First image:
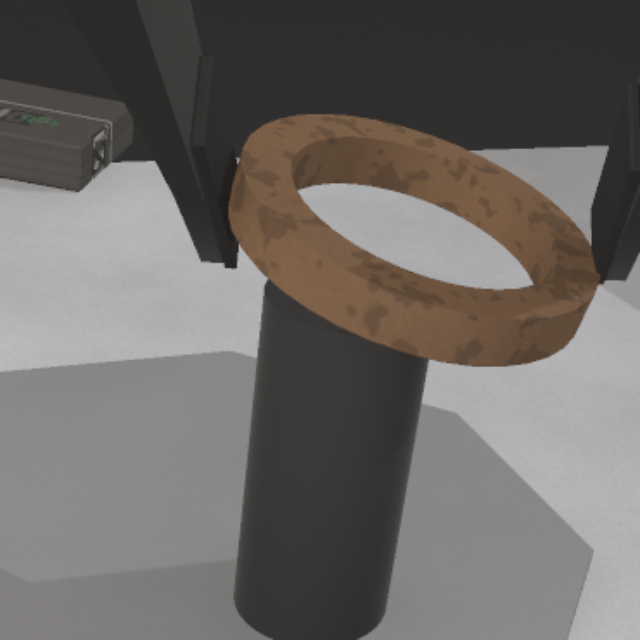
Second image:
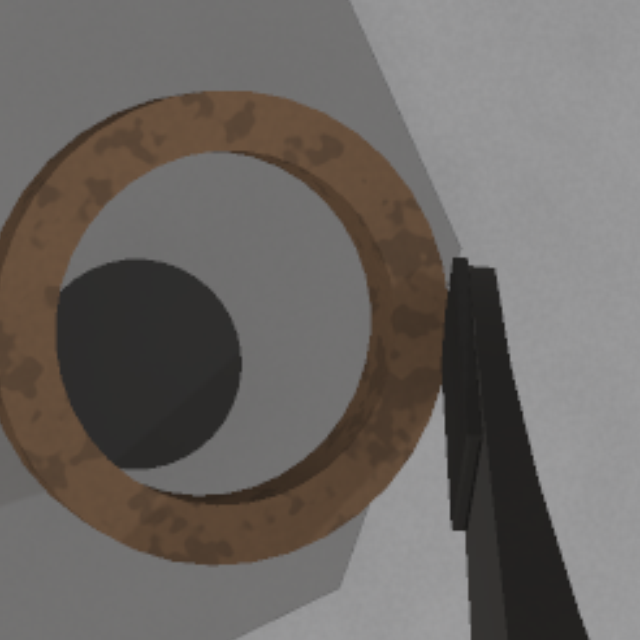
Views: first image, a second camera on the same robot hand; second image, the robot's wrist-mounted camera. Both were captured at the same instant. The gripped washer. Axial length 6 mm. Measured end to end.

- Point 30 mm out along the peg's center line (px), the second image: (170, 346)
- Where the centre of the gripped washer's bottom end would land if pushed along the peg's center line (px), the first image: (404, 291)
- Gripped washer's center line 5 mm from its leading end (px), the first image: (424, 218)

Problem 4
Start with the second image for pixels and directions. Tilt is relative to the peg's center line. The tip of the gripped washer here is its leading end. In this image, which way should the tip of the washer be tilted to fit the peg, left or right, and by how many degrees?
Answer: Right, 10 degrees

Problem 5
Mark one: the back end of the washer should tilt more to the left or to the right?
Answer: left
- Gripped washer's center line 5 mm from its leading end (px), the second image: (226, 326)
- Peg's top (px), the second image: (137, 363)
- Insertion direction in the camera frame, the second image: [-0.19, 0.11, 0.97]
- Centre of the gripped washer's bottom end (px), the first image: (410, 256)

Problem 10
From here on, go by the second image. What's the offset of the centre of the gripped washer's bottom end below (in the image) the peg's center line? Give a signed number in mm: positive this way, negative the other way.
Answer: -3.5

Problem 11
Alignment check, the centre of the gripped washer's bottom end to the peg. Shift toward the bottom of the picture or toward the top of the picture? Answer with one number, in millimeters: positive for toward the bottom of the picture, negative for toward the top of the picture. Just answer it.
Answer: 3.5
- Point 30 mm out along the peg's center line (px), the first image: (389, 25)
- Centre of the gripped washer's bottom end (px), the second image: (209, 323)
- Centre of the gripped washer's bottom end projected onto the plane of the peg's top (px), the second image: (204, 326)
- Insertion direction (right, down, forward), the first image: [-0.20, 0.87, 0.45]

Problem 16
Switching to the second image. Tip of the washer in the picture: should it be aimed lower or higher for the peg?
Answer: lower

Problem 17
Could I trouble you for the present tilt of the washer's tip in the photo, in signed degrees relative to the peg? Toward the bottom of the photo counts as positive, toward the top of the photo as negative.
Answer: -7°
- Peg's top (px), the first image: (352, 297)
